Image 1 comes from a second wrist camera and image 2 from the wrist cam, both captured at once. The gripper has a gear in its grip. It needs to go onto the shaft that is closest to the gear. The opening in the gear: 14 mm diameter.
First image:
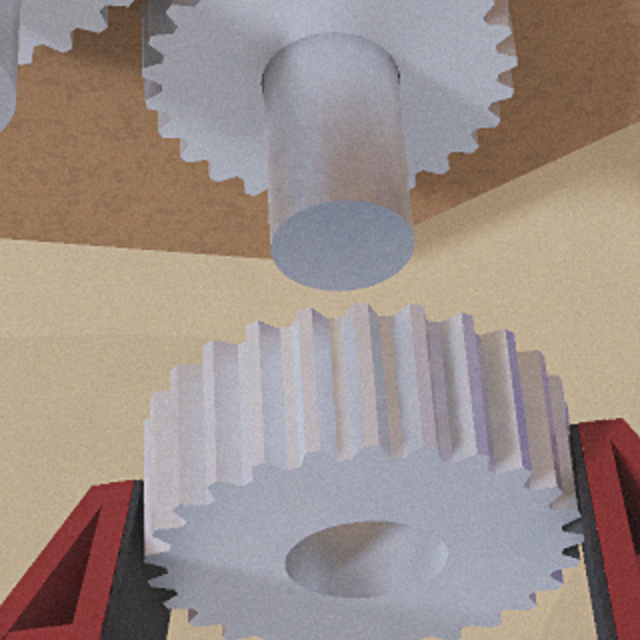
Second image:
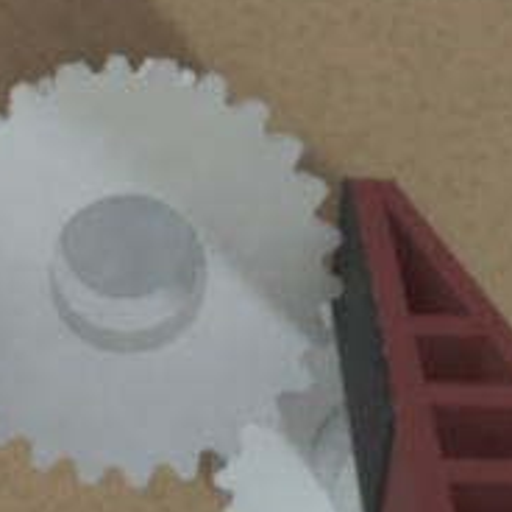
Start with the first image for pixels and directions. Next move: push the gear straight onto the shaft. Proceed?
Yes. It's lined up and straight, so push it straight on.
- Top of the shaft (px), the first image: (342, 247)
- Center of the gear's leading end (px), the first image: (356, 427)
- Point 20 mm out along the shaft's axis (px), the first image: (355, 424)
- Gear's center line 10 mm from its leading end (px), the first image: (363, 525)
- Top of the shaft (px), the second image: (124, 235)
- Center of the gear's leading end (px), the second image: (126, 257)
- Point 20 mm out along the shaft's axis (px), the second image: (126, 257)
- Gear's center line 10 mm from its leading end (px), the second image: (127, 269)
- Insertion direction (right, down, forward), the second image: [-0.02, -0.10, 1.00]
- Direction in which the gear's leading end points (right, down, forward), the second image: [-0.02, -0.09, 1.00]
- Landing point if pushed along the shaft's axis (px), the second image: (124, 235)
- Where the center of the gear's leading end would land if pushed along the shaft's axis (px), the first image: (342, 247)
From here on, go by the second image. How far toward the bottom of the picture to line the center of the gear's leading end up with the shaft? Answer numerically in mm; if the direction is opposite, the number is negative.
0
